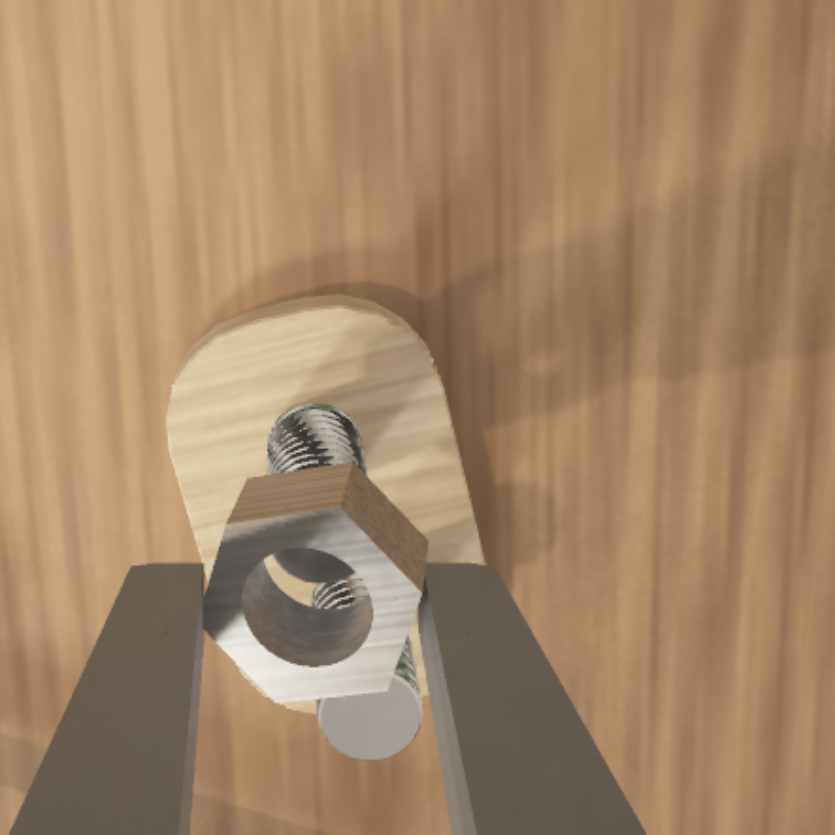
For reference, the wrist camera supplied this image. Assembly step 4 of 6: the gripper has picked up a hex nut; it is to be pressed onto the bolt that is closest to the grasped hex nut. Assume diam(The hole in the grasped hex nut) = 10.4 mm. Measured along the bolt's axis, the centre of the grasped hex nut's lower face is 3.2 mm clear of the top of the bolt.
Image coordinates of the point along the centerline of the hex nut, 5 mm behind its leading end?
(313, 584)

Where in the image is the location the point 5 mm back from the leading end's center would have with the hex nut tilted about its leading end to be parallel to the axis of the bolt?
(325, 585)

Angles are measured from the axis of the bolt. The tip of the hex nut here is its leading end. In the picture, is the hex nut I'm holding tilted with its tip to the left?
No

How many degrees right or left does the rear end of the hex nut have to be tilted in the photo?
11° right.

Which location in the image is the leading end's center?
(322, 554)

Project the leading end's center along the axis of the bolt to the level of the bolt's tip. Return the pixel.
(321, 535)

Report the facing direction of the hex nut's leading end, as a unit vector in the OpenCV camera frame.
[0.18, -0.24, 0.95]

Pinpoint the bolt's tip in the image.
(321, 536)
